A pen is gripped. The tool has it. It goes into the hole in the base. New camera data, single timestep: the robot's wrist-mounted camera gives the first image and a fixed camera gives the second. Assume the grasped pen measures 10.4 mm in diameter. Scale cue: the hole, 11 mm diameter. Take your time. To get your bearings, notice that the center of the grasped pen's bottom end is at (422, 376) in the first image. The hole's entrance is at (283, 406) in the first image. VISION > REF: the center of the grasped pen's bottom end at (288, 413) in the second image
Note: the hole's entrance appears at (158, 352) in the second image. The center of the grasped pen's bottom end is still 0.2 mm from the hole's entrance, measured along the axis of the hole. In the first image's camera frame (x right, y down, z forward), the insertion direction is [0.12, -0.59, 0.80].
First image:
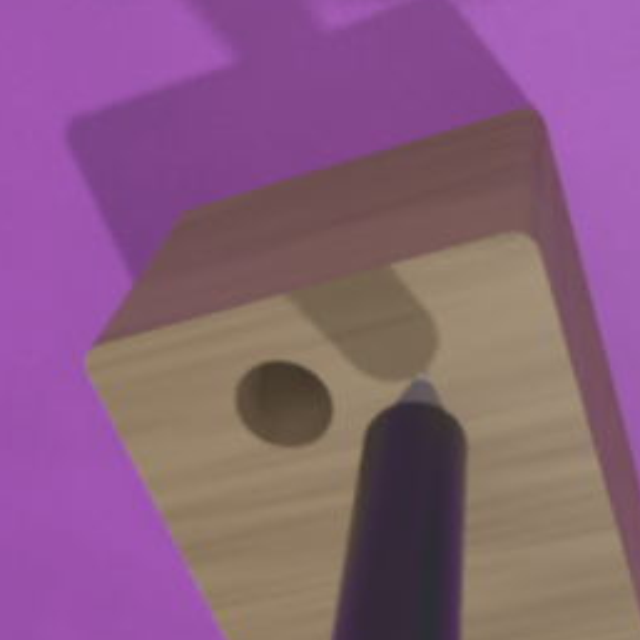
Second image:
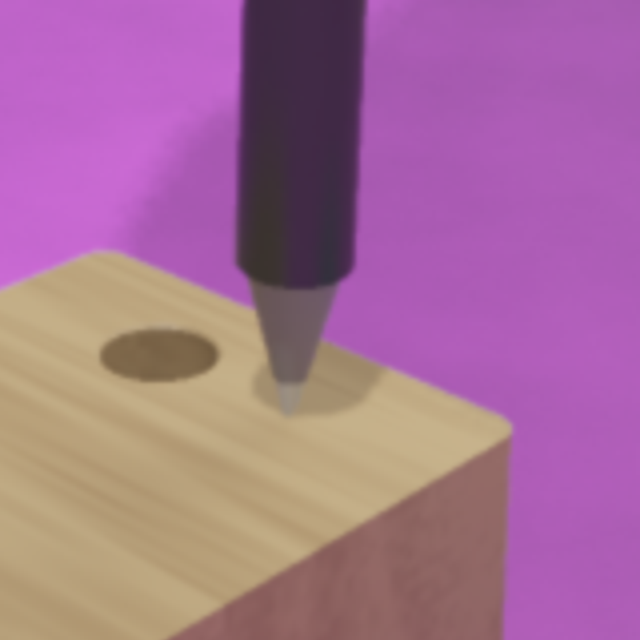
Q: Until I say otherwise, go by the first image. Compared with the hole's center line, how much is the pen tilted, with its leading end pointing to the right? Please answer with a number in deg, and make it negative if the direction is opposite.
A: -3
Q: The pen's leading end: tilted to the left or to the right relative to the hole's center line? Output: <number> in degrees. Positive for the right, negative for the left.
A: -3
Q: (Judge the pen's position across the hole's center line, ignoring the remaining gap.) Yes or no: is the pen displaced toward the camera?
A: Yes
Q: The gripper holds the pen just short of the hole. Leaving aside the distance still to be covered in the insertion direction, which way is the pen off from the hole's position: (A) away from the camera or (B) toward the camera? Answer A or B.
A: B
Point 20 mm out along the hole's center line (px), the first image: (246, 506)
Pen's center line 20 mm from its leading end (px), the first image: (412, 477)
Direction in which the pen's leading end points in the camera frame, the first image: [0.07, -0.60, 0.80]
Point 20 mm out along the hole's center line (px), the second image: (159, 146)
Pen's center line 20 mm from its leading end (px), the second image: (296, 201)
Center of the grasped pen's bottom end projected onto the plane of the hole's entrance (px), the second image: (288, 415)
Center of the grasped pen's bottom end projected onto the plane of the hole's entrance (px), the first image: (422, 375)
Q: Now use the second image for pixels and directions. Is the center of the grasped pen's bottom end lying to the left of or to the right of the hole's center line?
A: Right
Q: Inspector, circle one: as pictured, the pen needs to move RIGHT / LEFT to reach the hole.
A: Left
